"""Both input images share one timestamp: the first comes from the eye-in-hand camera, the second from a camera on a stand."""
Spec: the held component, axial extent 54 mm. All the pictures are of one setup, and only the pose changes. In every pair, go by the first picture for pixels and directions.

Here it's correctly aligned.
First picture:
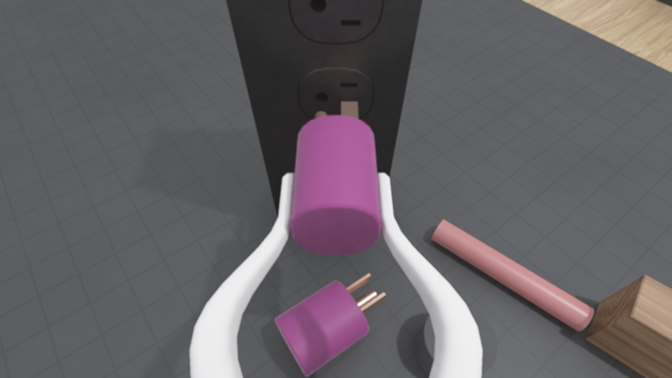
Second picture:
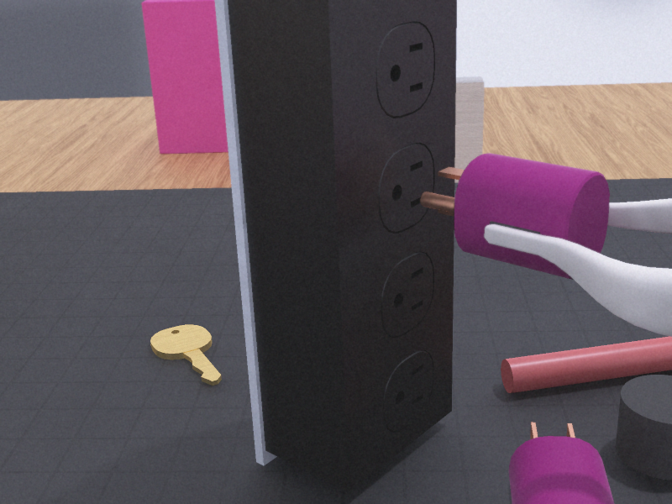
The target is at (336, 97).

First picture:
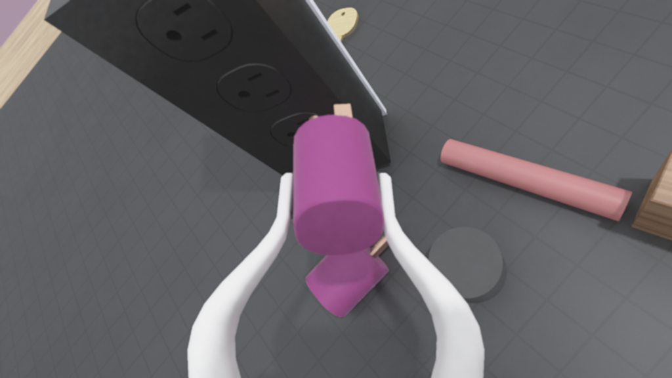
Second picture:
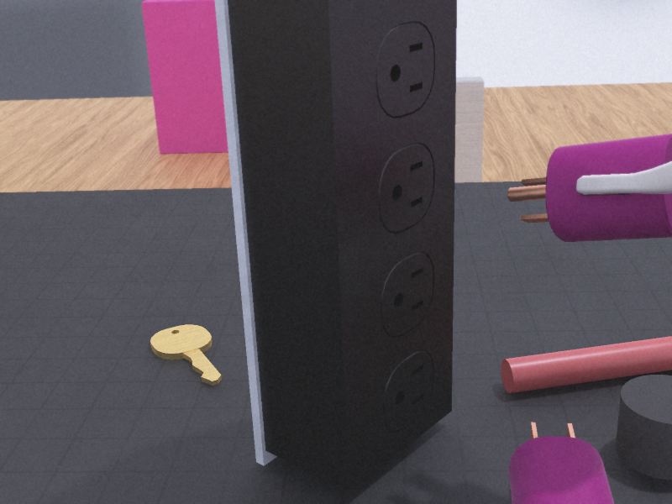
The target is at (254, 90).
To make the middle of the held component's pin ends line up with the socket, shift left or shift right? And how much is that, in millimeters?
left, 30.7 mm
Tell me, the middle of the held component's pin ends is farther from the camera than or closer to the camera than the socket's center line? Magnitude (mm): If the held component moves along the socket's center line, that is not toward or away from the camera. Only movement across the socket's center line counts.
closer, 9.5 mm
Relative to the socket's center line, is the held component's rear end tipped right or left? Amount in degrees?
left, 2°
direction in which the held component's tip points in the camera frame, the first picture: [-0.07, -0.76, 0.64]

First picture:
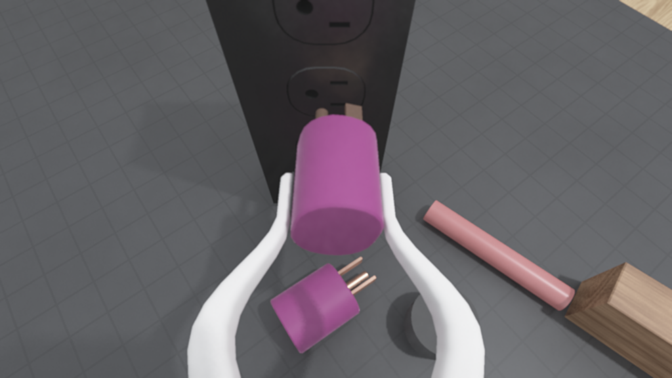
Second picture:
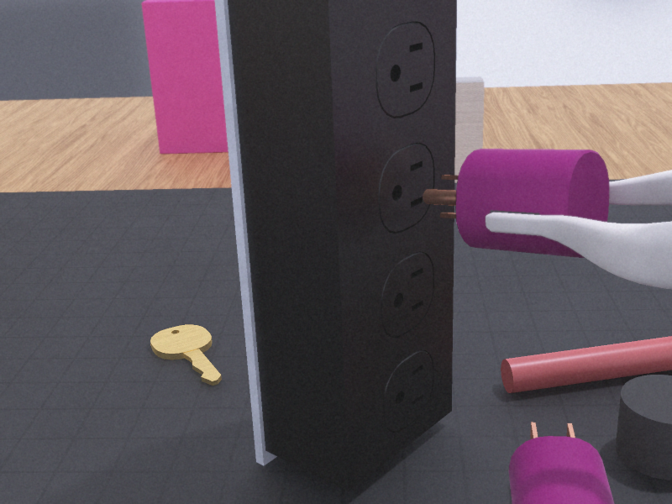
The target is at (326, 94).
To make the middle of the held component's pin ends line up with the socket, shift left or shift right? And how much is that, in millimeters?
left, 4.1 mm
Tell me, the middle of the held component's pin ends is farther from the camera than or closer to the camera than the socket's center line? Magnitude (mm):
farther, 2.2 mm
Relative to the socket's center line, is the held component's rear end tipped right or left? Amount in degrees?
0°
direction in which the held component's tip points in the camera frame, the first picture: [0.00, -0.81, 0.59]
